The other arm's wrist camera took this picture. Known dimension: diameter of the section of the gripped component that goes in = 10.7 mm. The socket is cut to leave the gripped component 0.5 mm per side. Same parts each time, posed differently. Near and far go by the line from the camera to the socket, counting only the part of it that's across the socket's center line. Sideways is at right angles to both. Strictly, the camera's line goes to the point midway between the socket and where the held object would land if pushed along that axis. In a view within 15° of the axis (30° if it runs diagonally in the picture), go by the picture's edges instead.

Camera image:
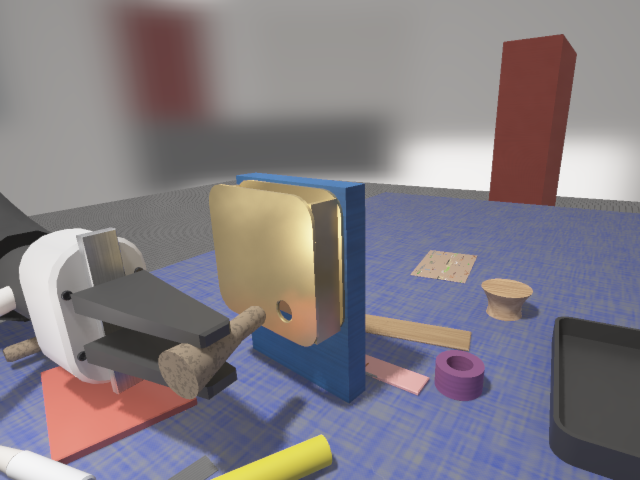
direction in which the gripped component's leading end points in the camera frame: [0.48, -0.33, 0.81]

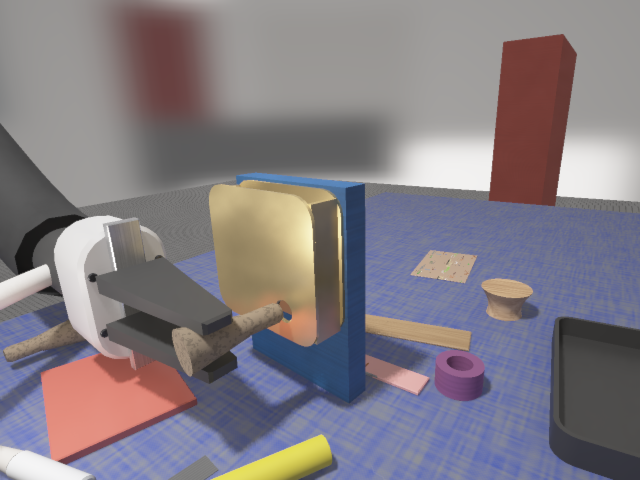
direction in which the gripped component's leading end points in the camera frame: [0.76, -0.25, 0.60]

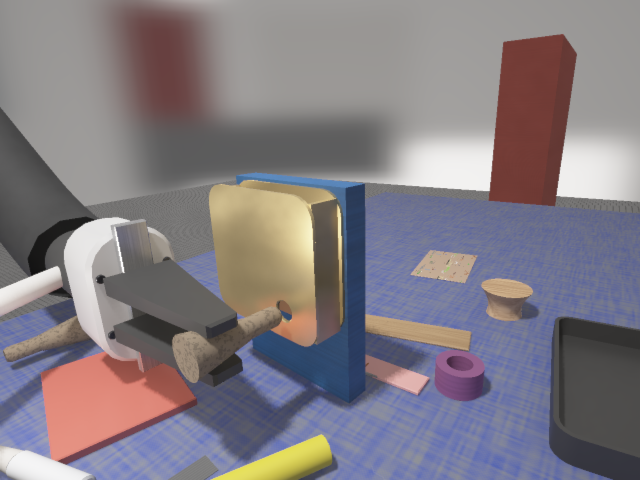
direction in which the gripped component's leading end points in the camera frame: [0.67, -0.24, 0.70]

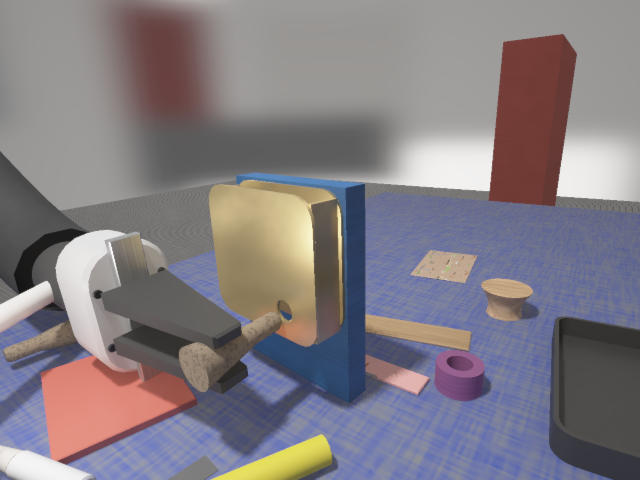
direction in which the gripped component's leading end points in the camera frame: [0.62, -0.29, 0.73]

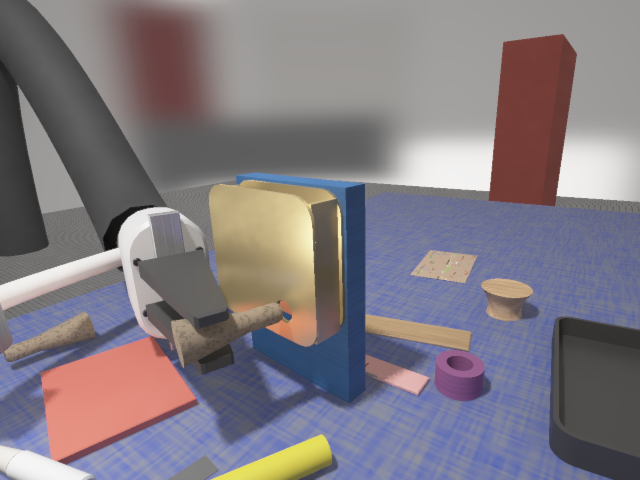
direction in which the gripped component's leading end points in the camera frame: [0.85, -0.21, 0.48]

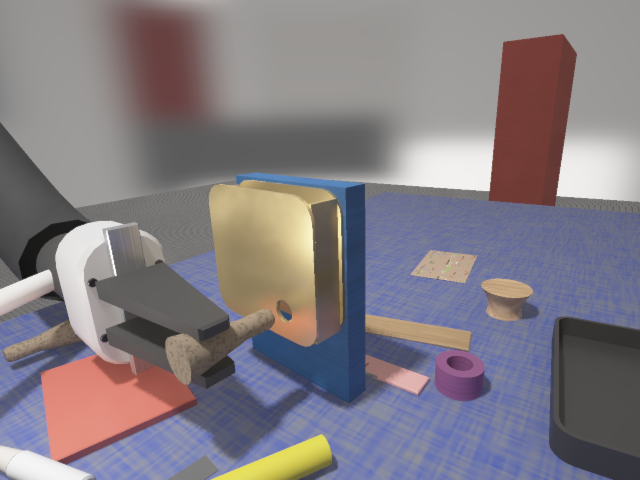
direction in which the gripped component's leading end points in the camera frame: [0.67, -0.24, 0.70]

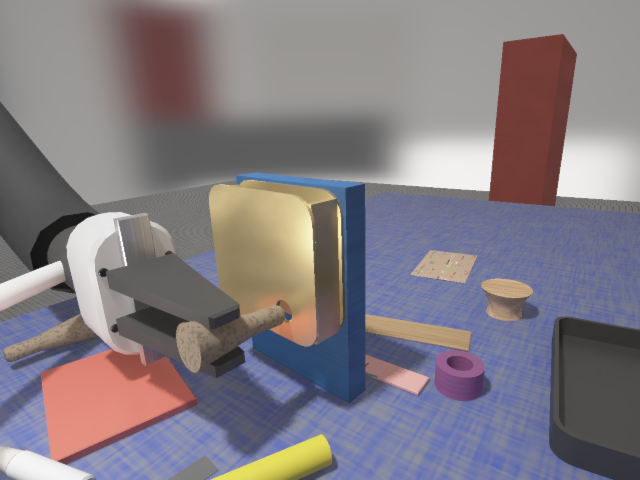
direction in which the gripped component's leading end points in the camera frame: [0.69, -0.16, 0.71]

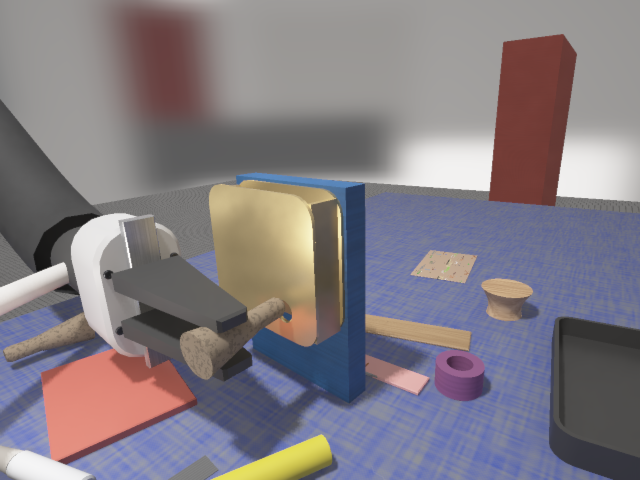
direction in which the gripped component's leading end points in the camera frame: [0.59, -0.30, 0.75]
